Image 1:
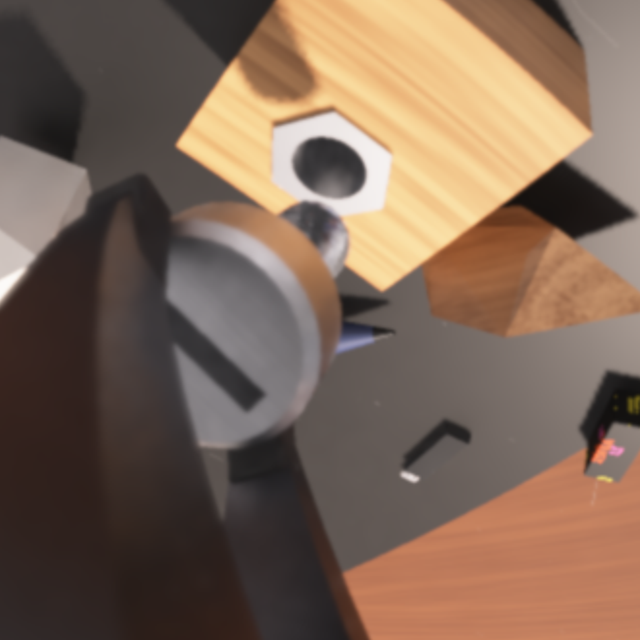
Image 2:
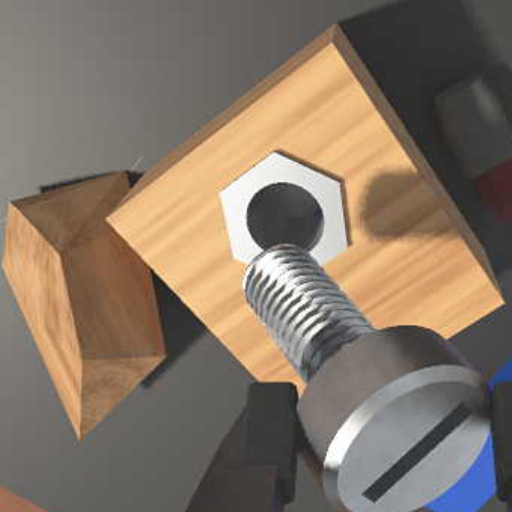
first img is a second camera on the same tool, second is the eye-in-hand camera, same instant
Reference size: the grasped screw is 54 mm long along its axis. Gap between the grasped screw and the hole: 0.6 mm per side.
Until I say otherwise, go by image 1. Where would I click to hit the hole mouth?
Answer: (329, 168)

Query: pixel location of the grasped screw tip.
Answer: (311, 240)

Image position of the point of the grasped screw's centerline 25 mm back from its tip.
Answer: (270, 277)

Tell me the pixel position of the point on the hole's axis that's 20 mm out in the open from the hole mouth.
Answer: (302, 229)

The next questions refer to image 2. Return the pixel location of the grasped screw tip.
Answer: (279, 278)

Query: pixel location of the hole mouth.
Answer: (285, 221)

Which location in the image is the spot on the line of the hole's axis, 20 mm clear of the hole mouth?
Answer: (277, 254)

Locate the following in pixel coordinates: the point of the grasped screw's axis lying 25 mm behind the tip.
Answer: (334, 348)

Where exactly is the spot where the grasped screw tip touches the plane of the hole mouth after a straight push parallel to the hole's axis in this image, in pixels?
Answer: (288, 236)

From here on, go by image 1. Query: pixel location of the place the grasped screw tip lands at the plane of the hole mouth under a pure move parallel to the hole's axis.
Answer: (342, 165)

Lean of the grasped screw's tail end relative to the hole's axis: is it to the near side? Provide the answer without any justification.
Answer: yes

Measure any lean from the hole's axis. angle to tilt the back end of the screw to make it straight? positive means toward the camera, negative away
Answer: -27°

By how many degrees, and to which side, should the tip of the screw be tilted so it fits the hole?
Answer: 9° to the left

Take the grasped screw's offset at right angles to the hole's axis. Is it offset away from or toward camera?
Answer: Toward

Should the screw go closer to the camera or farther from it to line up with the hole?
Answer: Farther

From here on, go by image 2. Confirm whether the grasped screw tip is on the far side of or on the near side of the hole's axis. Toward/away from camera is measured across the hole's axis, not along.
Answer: far side
